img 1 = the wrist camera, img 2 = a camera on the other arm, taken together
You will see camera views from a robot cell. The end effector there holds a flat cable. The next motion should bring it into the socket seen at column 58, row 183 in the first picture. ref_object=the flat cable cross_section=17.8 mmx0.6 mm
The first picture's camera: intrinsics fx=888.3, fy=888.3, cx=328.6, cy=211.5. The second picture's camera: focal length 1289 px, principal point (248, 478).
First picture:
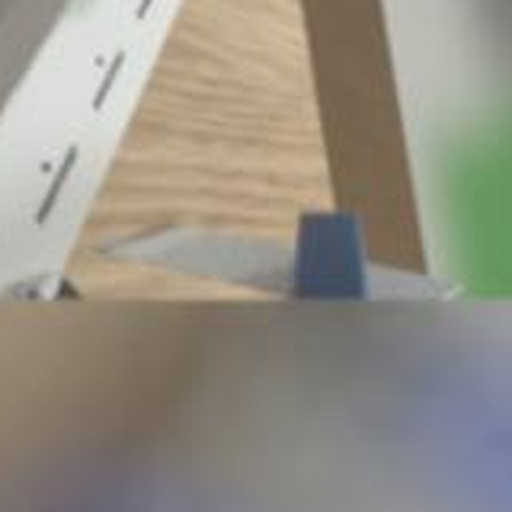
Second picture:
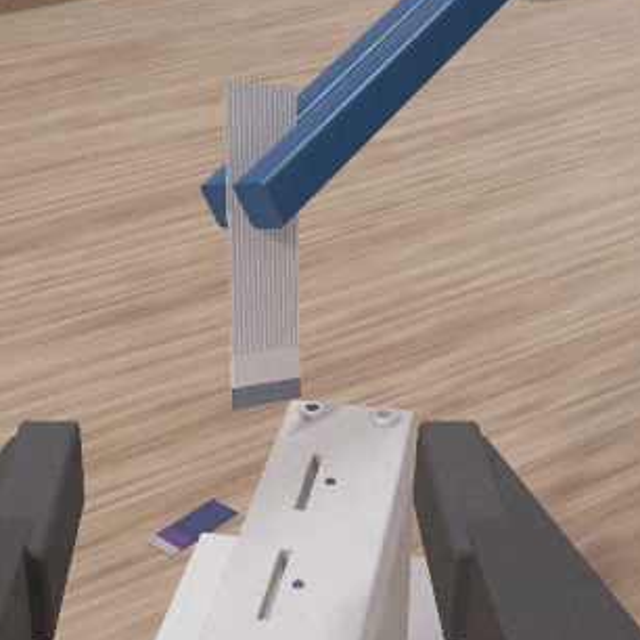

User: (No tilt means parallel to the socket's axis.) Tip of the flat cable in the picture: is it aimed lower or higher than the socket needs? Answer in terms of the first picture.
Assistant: higher

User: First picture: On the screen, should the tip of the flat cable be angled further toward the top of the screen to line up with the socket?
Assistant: No

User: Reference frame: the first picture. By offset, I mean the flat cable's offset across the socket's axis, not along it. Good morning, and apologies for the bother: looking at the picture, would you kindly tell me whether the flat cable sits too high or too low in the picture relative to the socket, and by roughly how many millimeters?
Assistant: Too low, by 11.3 mm

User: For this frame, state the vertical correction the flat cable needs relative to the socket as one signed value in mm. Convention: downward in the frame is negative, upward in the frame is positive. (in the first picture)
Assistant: +11.3 mm

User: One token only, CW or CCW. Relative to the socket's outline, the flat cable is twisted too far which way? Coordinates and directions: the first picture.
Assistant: CW

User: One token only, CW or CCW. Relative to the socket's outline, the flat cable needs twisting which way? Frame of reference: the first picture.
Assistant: CCW

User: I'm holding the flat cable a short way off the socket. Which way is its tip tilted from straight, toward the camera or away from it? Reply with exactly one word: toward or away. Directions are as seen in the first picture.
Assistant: away

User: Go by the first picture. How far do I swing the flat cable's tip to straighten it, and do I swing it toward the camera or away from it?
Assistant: 14°, toward the camera
